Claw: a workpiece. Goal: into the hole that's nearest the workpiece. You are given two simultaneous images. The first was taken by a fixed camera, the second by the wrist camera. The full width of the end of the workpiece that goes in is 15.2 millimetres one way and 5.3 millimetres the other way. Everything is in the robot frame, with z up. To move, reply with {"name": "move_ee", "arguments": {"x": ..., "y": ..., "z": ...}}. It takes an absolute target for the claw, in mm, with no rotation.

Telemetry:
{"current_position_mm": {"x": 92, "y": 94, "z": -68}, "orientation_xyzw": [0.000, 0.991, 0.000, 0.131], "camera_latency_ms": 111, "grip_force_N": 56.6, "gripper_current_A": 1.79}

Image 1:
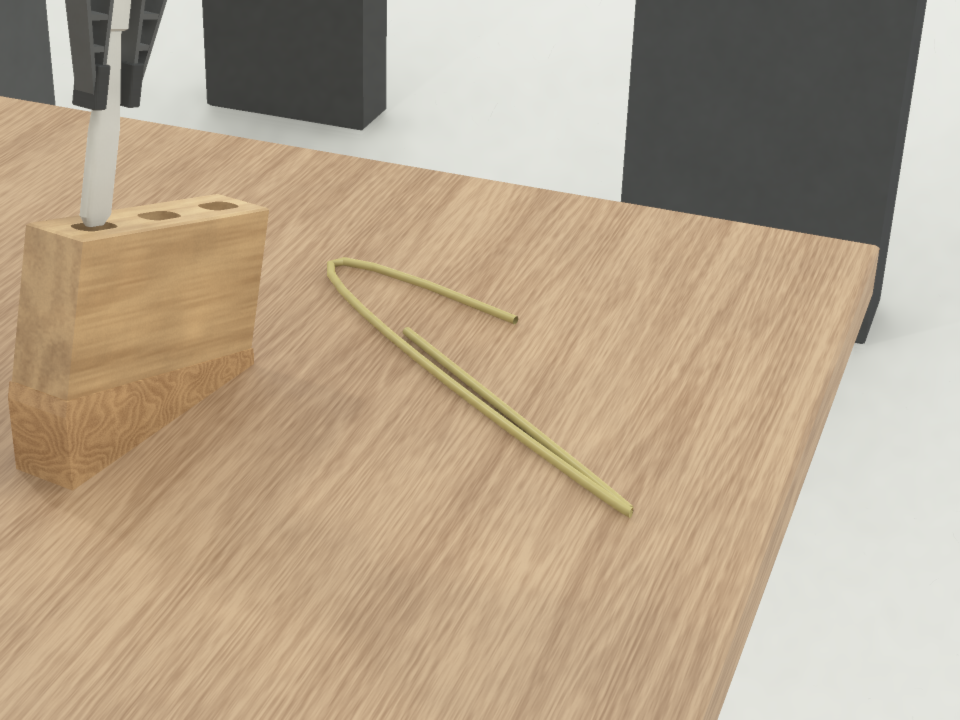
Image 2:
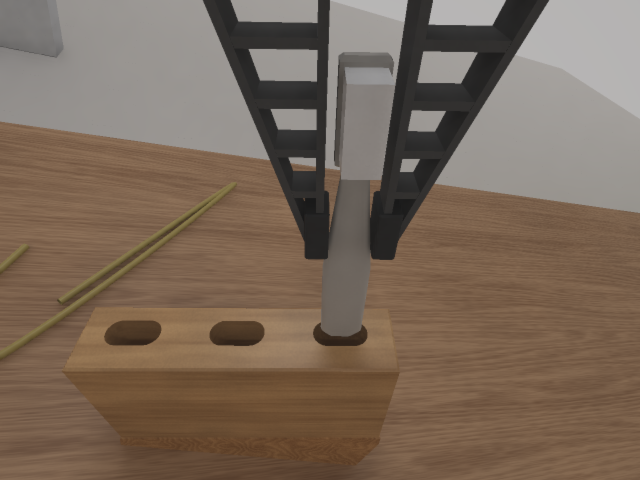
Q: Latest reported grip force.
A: 56.6 N
